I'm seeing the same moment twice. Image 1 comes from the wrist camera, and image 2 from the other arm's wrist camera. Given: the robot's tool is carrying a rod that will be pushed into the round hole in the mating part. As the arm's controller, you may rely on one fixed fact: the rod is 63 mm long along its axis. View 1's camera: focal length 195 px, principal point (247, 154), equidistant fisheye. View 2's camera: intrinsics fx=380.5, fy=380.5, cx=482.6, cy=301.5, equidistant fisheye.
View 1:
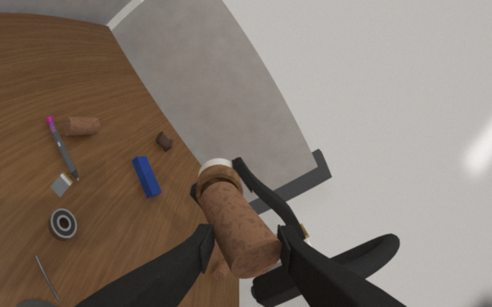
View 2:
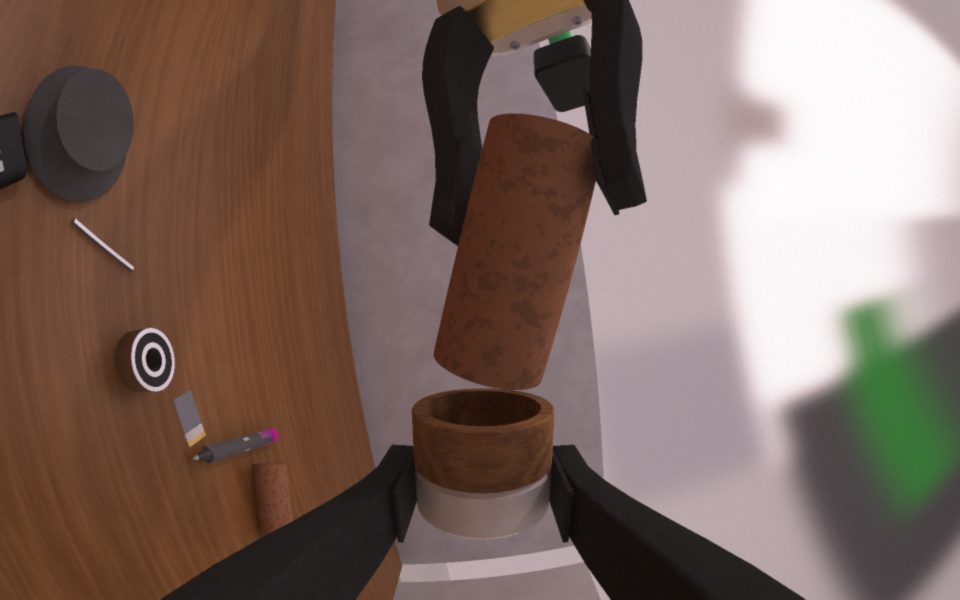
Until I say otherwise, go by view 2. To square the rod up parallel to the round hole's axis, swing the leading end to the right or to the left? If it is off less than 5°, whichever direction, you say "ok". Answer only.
Right
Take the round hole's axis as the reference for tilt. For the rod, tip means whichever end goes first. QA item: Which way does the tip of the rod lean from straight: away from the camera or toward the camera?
The tip leans 8° away from the camera.
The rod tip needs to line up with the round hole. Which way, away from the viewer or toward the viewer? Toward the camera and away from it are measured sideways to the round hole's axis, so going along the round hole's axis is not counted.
Toward
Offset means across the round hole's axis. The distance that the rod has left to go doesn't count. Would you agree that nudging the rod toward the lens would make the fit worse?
No
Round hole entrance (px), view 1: (219, 194)
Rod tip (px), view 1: (219, 199)
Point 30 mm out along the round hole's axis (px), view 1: (220, 217)
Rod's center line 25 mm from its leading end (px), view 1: (231, 219)
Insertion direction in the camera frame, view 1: [-0.15, -0.36, 0.92]
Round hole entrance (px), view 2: (483, 406)
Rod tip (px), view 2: (488, 364)
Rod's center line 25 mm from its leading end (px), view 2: (511, 276)
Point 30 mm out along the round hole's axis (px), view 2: (483, 296)
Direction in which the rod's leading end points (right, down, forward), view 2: [-0.24, 0.96, 0.18]
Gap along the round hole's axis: 11.2 mm
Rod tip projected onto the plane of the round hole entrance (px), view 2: (488, 403)
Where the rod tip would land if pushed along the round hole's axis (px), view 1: (219, 191)
